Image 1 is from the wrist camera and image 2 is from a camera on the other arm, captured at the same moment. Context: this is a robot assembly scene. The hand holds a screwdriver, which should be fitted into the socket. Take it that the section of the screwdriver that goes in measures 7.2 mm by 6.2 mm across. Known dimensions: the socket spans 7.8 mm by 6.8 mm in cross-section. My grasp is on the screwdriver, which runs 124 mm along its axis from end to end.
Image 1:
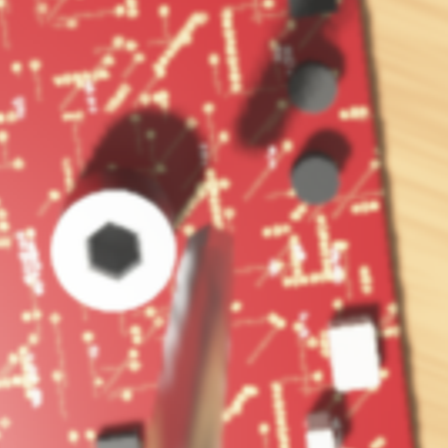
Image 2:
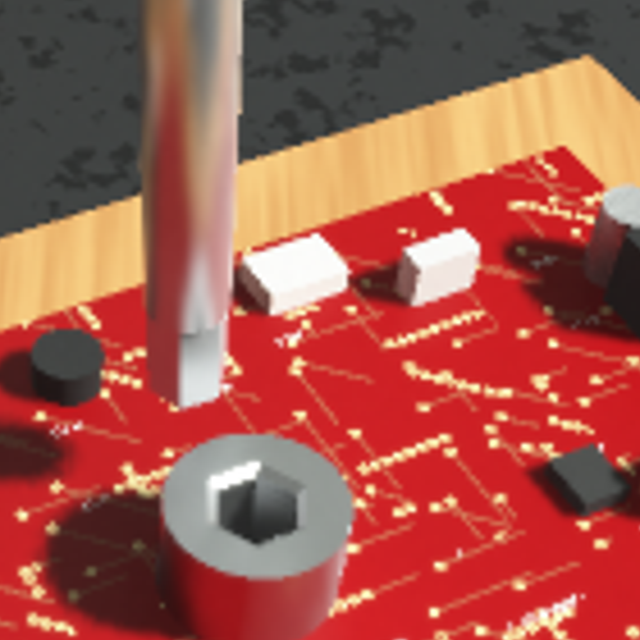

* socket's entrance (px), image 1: [113, 251]
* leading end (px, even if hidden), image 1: [210, 247]
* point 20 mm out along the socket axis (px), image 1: [106, 319]
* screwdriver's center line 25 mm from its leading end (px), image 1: [201, 317]
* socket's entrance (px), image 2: [257, 503]
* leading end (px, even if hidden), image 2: [186, 380]
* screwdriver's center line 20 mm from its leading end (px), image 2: [188, 208]
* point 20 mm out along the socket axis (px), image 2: [283, 324]
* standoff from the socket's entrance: 2 mm
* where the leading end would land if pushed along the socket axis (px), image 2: [185, 400]
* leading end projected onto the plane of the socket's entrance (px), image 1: [210, 240]
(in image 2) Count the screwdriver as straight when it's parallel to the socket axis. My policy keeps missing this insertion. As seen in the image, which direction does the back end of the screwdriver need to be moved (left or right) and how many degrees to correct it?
Right, 3 degrees
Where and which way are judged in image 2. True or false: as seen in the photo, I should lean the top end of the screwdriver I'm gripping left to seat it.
False
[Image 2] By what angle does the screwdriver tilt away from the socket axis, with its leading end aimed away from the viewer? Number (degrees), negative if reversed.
6
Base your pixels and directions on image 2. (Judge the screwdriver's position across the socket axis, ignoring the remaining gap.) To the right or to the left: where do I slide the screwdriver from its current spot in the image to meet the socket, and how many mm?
To the right, 7 mm
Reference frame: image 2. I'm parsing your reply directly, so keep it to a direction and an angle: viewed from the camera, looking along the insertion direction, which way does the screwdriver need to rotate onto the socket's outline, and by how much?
counterclockwise 8°
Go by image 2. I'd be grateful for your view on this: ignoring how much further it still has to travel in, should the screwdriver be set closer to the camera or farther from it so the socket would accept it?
closer
